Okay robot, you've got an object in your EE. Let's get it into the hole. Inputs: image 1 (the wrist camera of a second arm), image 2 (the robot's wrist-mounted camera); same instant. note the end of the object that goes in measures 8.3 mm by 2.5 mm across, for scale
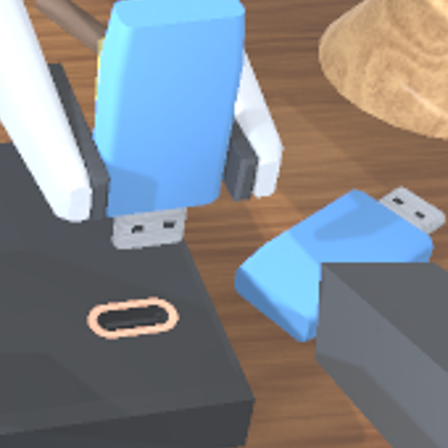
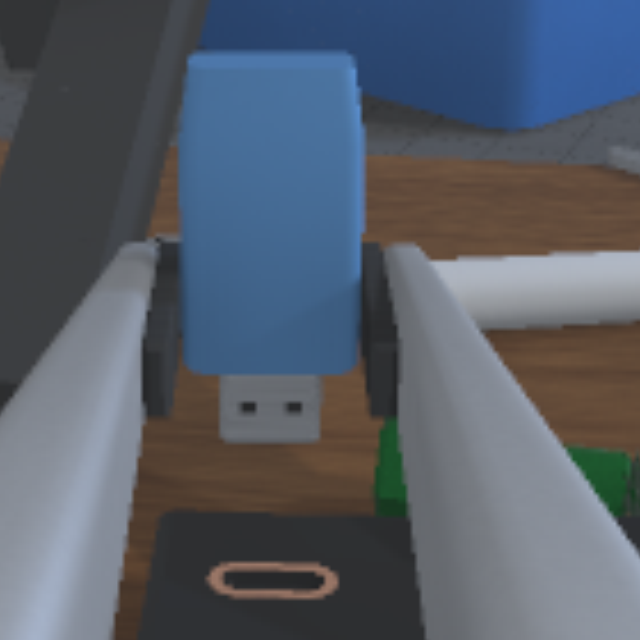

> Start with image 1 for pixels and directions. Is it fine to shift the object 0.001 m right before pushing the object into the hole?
Not yet. That move goes the wrong way. Move the object 0.001 m left. Then push it straight in.
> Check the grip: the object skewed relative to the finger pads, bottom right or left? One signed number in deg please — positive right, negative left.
0
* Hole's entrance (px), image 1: [132, 318]
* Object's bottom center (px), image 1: [147, 239]
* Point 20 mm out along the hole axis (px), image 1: [146, 197]
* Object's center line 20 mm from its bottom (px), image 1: [165, 103]
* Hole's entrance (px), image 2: [273, 580]
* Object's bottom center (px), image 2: [270, 437]
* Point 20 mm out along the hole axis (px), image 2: [277, 373]
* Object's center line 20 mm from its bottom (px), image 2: [271, 209]
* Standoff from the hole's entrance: 0.014 m
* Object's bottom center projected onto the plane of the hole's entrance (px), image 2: [267, 576]
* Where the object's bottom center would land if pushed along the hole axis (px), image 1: [137, 320]
